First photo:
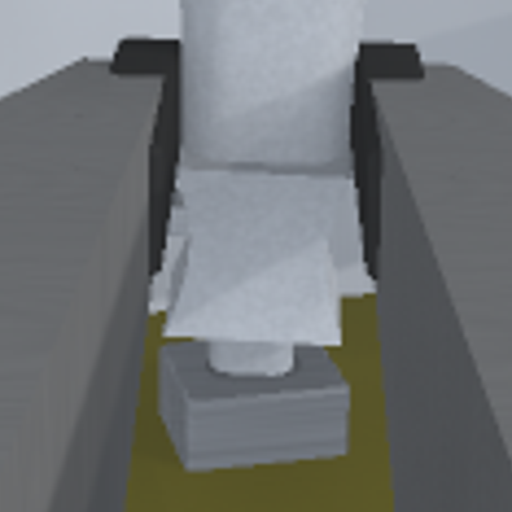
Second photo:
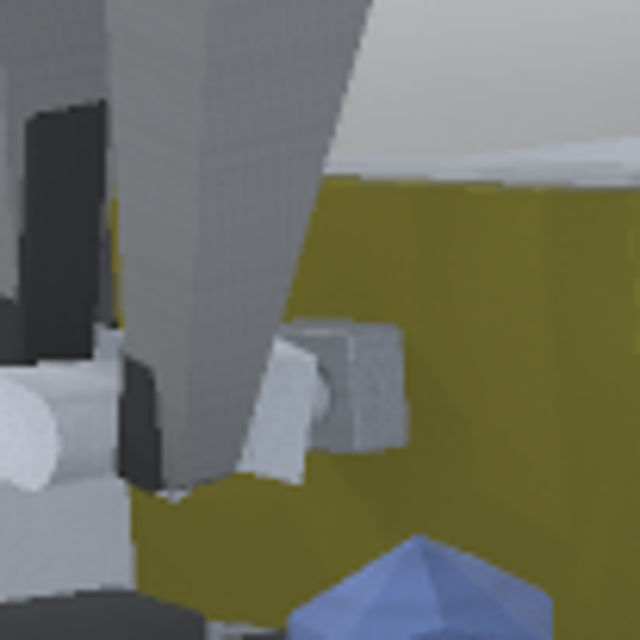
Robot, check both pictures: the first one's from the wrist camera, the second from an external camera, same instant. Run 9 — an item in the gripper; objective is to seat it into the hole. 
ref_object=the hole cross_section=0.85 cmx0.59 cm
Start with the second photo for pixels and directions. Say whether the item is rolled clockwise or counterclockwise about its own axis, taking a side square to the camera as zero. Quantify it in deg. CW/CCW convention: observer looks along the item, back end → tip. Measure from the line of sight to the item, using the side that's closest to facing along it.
Can't tell exactly from this view: probably between 48 degrees clockwise and 17 degrees clockwise. A closer look or another angle would help.
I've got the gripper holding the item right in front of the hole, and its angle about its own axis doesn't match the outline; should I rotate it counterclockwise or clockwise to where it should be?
Rotate it 15° counterclockwise.
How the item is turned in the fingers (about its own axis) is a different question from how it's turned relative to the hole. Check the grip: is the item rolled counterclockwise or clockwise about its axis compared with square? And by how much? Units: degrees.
0 degrees
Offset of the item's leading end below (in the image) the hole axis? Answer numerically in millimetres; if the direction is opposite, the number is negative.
0.1
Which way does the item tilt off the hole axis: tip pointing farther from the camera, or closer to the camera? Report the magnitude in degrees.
1 degree closer
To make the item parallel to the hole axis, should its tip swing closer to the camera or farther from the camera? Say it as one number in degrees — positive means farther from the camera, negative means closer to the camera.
1
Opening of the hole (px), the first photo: (253, 364)
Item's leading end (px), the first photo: (250, 361)
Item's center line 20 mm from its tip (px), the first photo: (263, 152)
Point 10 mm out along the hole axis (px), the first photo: (256, 260)
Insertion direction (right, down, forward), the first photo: [-0.03, 0.96, 0.27]
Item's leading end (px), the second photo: (305, 391)
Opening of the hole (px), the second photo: (305, 390)
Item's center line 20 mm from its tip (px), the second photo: (142, 412)
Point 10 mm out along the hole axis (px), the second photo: (226, 404)
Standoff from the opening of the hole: 0.3 mm
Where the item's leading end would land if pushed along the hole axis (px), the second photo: (307, 391)
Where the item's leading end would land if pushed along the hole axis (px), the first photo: (250, 364)
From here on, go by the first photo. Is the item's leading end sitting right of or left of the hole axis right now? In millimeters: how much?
0.3 mm left
